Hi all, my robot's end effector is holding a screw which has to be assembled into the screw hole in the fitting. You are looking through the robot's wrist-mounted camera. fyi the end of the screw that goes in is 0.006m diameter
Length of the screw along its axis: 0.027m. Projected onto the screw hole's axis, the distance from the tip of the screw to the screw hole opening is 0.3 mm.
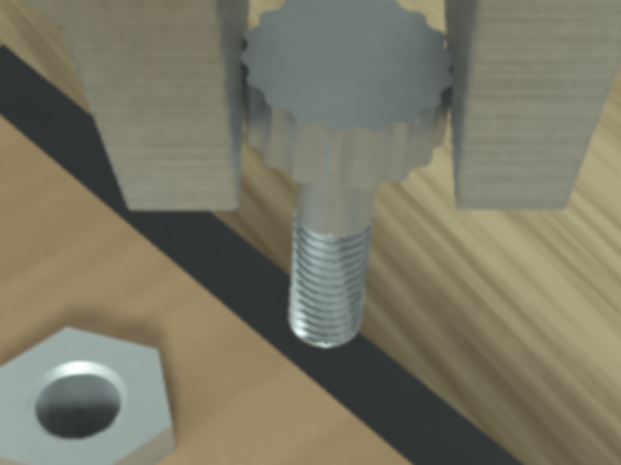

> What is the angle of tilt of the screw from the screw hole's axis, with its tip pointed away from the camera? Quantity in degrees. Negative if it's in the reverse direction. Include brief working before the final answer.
Tip at (324, 320)
20 mm back along its center line: (341, 135)
If it were straight, that would be at (323, 128)
The difference has a component of 7.8 px toward the camera
At about 9.45 px/mm, that's 7.8 / 9.45 = 0.8 mm
Its tail end leans asin(0.8 / 20) = 2° that way, so its tip points away from the camera
So: 2
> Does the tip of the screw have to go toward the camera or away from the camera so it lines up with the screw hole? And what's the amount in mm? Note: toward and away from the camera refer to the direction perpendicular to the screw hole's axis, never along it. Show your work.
Tip at (324, 320), screw hole at (77, 400)
Gap along the axis ≈ 0.3 mm
Pushed straight in, it lands at (324, 323)
Its miss has a component of 51.8 px away from the camera
Scale that way ≈ 9.47 px/mm
Offset = 51.8 / 9.47 = 5.5 mm
So: toward, 5.5 mm
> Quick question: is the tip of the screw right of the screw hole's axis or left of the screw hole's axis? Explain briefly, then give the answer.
Tip at (324, 320), screw hole at (77, 400)
Gap along the axis ≈ 0.3 mm
Pushed straight in, it lands at (324, 323)
Its miss has a component of 254.1 px right
Scale that way ≈ 12.64 px/mm
Offset = 254.1 / 12.64 = 20.1 mm
So: right
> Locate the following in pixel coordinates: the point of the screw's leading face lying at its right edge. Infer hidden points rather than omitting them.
(360, 318)
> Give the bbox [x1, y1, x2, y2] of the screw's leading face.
[289, 294, 360, 348]
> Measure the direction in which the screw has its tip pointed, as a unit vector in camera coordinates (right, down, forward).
[-0.07, 0.60, 0.80]
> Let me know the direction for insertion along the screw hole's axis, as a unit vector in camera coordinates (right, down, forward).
[-0.01, 0.63, 0.78]
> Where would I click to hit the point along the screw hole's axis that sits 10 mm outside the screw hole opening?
(58, 312)
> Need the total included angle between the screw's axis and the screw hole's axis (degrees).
4°
